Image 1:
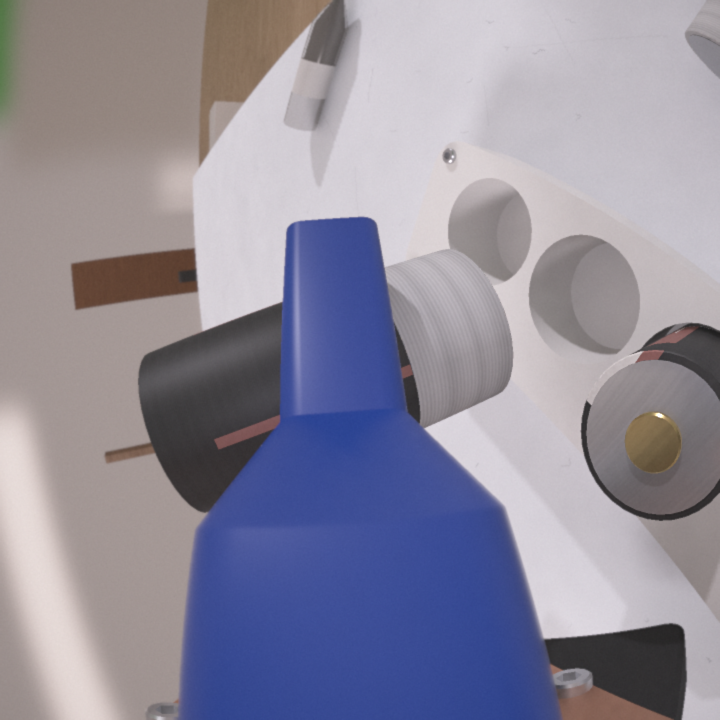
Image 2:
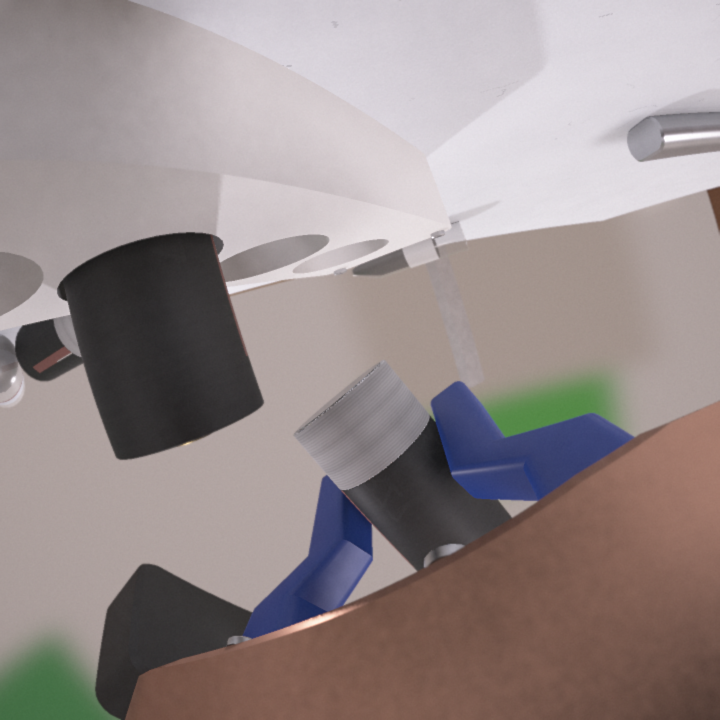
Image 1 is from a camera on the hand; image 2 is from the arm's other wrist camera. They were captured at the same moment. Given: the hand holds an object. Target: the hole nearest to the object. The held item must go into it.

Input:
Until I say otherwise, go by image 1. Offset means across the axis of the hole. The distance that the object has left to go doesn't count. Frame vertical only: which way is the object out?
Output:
Toward the bottom

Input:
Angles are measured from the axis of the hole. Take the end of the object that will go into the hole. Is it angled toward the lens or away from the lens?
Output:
Toward the lens

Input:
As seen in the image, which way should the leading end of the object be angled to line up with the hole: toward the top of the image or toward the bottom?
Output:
bottom

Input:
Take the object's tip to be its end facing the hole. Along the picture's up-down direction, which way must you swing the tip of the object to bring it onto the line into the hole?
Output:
Downward

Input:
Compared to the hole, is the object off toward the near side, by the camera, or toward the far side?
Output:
Toward the far side, 5 mm.
